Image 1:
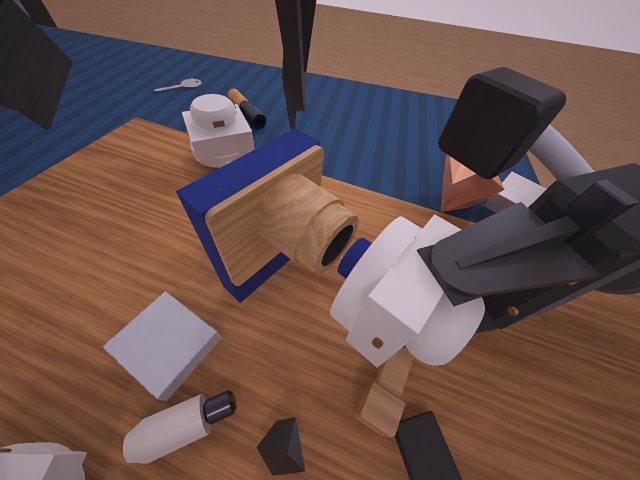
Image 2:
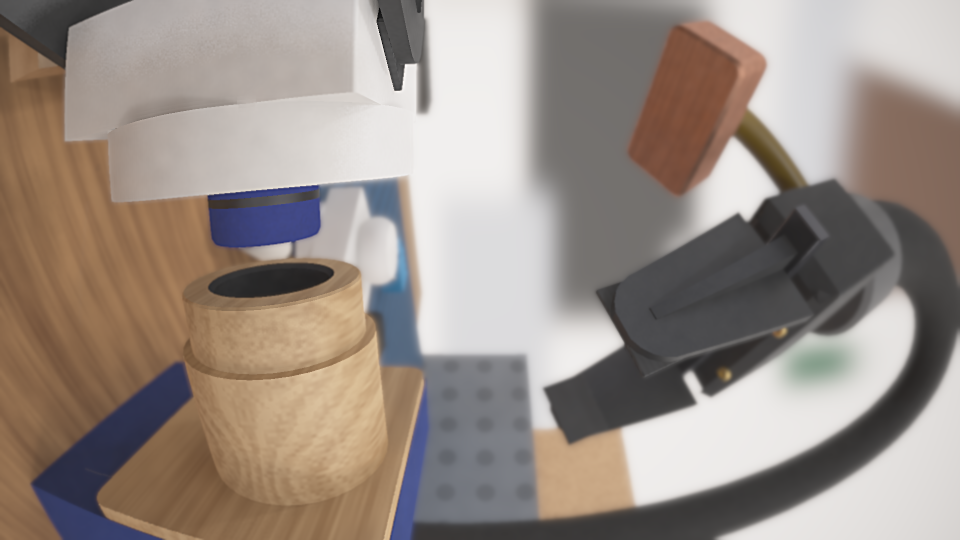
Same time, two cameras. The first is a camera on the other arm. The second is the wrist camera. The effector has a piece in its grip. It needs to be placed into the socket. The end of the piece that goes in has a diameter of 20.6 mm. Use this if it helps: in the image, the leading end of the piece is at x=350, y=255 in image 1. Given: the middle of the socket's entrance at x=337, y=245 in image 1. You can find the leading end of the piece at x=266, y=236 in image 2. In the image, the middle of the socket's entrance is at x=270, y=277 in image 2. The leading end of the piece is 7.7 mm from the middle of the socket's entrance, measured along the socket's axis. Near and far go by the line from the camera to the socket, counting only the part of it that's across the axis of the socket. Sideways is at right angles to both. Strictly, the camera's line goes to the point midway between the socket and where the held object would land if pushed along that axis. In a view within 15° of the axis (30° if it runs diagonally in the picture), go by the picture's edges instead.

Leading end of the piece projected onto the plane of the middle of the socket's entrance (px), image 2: x=270, y=277
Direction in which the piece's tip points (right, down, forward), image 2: [0.00, 0.97, 0.25]
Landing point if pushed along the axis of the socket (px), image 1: x=337, y=245
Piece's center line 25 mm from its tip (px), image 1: x=396, y=287
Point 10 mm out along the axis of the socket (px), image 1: x=354, y=257
